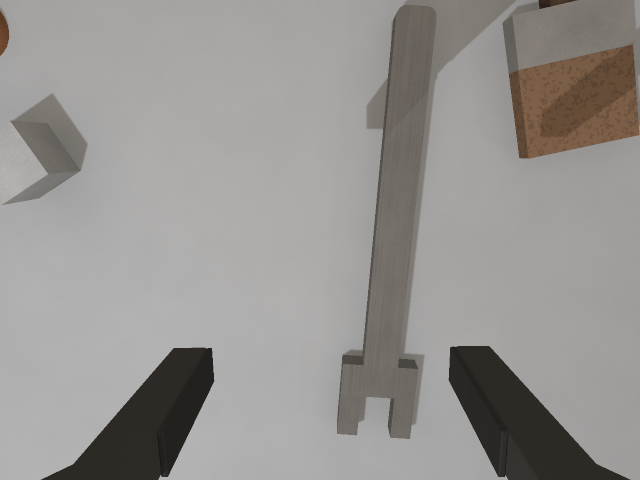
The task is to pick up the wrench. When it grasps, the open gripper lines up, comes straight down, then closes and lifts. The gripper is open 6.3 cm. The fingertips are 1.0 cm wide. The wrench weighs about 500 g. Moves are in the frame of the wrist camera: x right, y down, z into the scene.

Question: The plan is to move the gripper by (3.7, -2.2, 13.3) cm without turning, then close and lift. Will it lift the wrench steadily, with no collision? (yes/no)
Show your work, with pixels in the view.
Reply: Open fingertips: (334, 261) and (446, 260)
Their height above the table: 0.8 cm
Way in: clear.
The fingers overlap it by 0.4 cm from their tips.
Width at the pads: 2.0 cm
Once gripped, the pads press on it about 5° from head-on.
Weight: about 500 g
Center of mass: (389, 259), 0.0 cm horizontally from the middle of where it's gripped
The pads can hold that.
Answer: yes

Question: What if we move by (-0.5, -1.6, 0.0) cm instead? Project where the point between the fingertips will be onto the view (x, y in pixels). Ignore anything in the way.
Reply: (311, 304)

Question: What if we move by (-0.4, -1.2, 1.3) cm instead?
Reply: (315, 310)

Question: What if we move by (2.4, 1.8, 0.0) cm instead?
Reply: (420, 431)

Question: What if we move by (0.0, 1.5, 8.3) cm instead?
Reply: (326, 345)
